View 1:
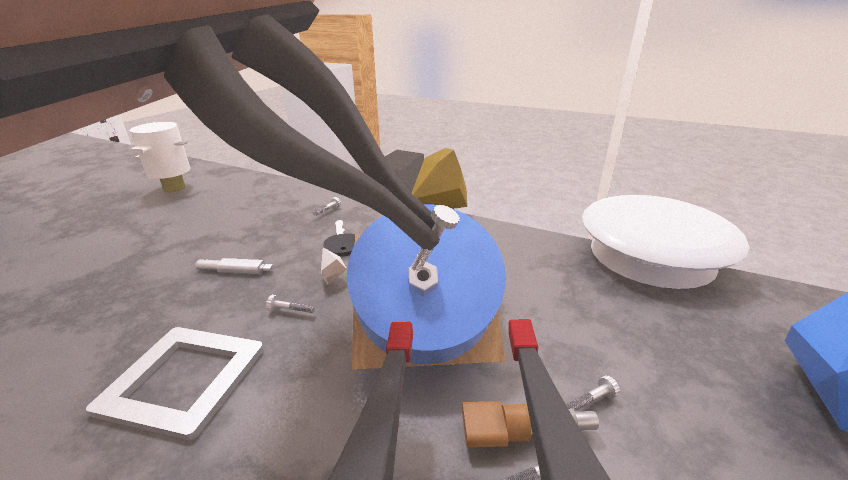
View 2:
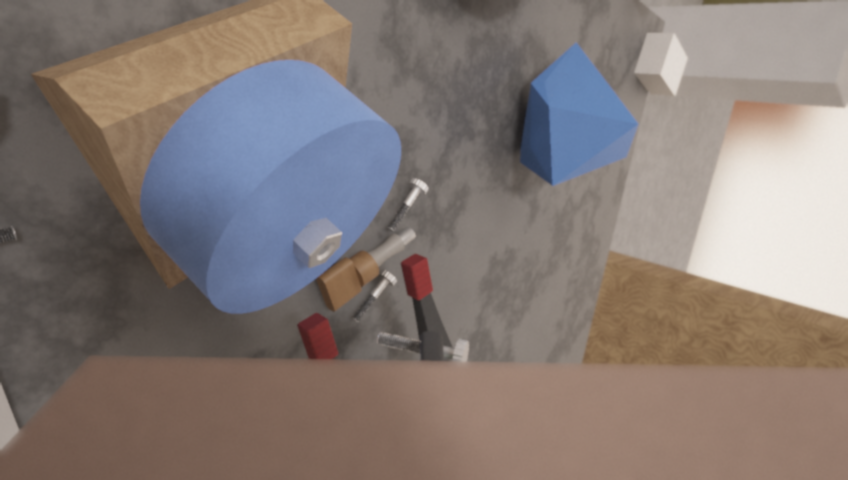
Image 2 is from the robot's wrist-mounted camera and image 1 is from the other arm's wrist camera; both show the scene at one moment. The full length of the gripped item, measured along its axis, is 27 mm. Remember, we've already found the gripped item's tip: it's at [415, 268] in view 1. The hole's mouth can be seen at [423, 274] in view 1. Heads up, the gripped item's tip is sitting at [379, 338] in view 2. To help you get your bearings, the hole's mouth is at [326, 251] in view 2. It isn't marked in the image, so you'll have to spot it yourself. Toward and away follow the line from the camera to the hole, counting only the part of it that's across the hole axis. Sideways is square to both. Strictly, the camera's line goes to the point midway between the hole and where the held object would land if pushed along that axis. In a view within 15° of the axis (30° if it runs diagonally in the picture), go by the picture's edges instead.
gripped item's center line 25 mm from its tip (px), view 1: [444, 218]
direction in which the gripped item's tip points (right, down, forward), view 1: [-0.39, 0.71, 0.58]
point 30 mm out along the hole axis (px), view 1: [424, 243]
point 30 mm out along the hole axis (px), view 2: [394, 317]
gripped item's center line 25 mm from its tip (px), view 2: [458, 355]
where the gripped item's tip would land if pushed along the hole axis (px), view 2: [314, 274]
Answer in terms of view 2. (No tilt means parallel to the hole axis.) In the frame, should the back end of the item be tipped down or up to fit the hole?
down
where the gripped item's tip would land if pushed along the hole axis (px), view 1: [415, 296]
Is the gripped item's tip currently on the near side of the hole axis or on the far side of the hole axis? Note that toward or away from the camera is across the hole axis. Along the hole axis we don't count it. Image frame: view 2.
far side
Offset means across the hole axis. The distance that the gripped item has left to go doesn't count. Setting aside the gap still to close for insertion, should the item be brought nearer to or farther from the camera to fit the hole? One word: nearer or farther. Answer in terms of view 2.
nearer
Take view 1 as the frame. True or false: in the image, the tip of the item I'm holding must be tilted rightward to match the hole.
True
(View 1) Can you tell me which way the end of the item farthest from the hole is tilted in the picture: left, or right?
Right
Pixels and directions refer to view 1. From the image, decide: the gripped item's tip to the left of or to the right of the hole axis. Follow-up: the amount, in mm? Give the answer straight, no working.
left, 3.0 mm
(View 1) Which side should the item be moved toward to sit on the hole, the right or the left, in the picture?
right
